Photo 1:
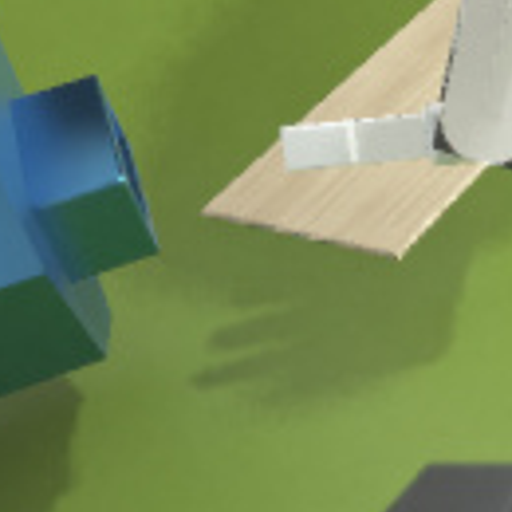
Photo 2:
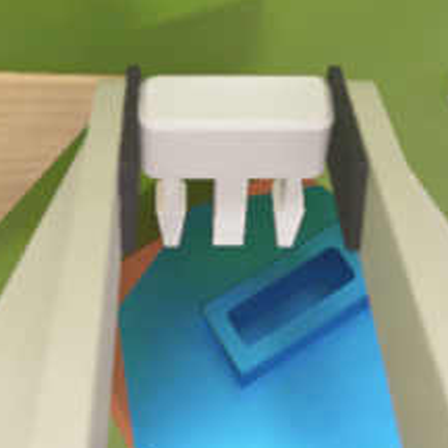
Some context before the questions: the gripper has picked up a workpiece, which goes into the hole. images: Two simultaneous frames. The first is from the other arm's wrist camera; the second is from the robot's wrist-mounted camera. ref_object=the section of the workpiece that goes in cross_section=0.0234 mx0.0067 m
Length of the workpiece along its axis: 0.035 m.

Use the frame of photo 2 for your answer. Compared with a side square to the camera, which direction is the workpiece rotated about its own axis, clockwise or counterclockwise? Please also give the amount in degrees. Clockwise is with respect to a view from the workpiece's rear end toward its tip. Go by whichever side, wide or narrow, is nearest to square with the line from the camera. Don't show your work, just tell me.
Counterclockwise, 5°
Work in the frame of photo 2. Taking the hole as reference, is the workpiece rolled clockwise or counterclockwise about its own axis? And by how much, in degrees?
Clockwise, 31°
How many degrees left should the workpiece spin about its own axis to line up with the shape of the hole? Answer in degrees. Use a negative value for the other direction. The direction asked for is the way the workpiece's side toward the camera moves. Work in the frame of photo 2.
-31
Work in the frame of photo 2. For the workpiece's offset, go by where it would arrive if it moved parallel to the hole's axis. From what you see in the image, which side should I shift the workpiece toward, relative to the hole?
The right
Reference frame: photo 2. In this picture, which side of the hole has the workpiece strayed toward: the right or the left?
It has strayed toward the left.
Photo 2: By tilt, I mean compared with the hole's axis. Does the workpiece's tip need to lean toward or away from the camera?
It needs to lean away from the camera.
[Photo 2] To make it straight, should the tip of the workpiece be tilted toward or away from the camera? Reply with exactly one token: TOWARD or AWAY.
AWAY
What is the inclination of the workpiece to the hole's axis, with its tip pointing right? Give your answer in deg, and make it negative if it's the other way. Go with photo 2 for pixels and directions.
-2
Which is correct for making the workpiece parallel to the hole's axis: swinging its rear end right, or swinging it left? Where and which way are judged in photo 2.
Left
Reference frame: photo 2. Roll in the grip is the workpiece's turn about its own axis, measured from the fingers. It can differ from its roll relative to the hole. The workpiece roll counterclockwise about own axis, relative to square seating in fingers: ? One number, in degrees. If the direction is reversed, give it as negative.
0
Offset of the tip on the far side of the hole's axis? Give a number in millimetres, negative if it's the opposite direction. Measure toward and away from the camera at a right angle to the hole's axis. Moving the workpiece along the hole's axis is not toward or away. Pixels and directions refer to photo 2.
5.0
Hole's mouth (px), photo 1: (127, 161)
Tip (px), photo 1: (287, 148)
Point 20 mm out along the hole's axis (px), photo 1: (262, 116)
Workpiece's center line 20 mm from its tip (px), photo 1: (418, 135)
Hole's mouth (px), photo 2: (291, 295)
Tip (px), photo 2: (227, 228)
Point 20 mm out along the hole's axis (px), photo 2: (295, 264)
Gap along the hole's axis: 21.5 mm
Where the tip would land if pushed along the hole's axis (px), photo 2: (229, 265)
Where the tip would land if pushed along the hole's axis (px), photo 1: (149, 195)
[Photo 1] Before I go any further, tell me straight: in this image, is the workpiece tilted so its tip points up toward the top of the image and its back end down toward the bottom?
Yes
